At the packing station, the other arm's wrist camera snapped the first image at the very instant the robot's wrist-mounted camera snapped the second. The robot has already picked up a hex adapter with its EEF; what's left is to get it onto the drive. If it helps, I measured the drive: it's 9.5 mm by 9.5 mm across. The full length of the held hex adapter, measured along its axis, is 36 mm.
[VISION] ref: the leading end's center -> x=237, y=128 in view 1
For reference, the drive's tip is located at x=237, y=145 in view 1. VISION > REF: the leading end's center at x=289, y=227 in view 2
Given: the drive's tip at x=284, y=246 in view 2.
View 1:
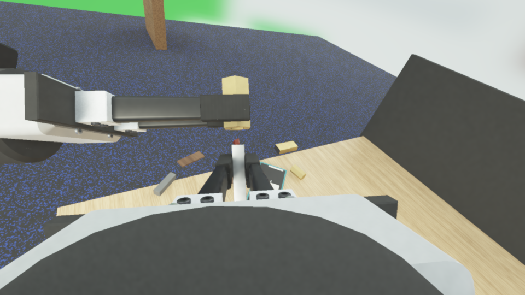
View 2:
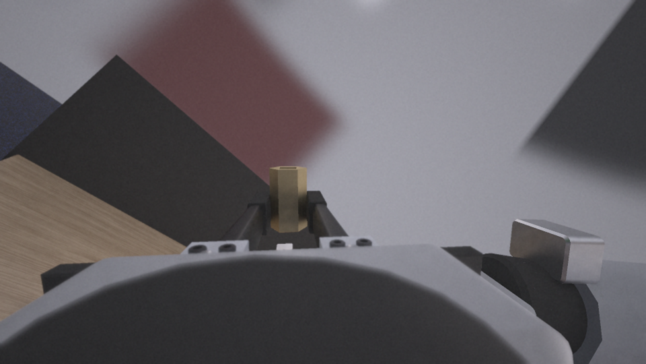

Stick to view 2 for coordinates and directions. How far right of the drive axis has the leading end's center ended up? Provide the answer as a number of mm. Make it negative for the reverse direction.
+3.0
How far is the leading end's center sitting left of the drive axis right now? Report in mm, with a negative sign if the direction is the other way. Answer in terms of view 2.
-3.0
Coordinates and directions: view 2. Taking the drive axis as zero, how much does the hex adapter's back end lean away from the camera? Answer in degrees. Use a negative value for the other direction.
0
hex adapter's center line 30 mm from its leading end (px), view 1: x=235, y=89
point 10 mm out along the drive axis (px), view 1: x=237, y=132
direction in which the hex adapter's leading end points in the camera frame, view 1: [0.05, 1.00, -0.03]
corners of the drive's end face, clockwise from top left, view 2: x=277, y=244, x=292, y=243, x=292, y=249, x=276, y=250
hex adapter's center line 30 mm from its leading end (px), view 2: x=288, y=178
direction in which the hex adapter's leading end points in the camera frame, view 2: [0.00, 0.99, 0.15]
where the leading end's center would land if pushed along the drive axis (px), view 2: x=289, y=246
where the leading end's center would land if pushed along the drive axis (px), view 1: x=237, y=144
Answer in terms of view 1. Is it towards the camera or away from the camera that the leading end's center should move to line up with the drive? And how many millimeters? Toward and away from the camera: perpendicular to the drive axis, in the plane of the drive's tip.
away, 3.0 mm
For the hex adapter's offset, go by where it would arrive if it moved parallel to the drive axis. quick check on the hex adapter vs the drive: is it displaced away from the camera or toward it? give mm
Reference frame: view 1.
toward the camera, 3.0 mm
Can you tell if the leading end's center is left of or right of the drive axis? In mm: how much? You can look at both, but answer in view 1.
right, 0.1 mm
